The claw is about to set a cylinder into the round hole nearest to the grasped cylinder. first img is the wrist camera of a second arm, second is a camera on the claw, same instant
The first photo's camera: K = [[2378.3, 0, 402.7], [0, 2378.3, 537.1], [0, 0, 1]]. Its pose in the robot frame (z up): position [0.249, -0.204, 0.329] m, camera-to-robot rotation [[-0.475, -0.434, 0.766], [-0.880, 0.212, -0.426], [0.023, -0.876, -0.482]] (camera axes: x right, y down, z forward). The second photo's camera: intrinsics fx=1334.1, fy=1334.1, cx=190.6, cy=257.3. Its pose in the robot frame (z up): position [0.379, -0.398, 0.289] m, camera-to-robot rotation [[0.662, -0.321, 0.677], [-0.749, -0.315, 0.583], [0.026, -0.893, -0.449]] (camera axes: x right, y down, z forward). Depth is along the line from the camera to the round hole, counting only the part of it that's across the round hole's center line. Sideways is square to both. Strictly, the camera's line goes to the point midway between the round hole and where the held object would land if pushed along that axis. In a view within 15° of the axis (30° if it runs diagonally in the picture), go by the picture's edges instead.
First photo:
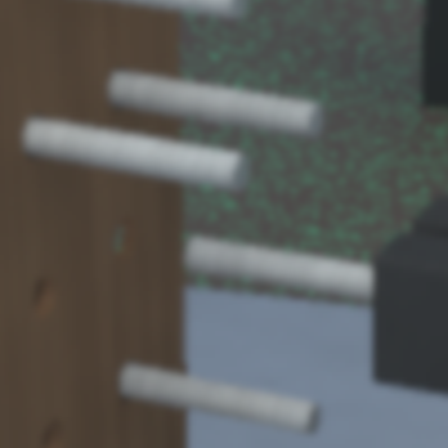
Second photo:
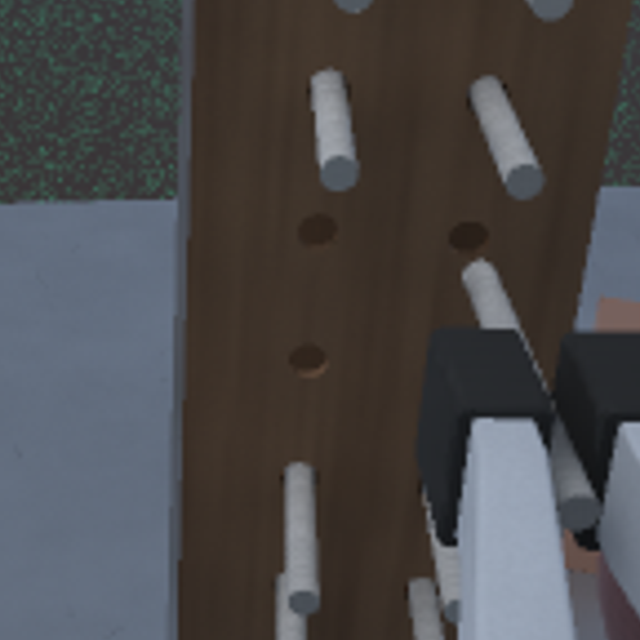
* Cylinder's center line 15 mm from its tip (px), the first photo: (296, 270)
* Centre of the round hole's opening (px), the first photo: (125, 239)
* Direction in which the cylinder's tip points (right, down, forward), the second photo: [0.00, -0.45, 0.89]

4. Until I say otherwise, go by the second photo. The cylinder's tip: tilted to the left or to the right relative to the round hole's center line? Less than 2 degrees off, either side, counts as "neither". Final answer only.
Left
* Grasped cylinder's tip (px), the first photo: (193, 253)

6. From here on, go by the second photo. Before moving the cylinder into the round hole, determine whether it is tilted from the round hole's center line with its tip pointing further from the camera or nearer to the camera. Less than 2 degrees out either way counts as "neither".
neither
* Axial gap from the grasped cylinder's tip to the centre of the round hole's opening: 10 mm
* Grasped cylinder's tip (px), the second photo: (479, 275)
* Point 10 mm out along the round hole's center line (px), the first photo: (190, 251)
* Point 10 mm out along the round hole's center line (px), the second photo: (479, 272)
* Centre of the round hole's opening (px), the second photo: (469, 239)
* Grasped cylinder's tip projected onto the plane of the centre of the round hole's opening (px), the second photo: (468, 241)

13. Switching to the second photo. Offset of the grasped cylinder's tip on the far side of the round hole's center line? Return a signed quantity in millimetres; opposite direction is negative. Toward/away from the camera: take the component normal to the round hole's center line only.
0
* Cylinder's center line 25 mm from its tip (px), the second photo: (520, 374)
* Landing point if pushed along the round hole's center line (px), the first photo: (125, 240)
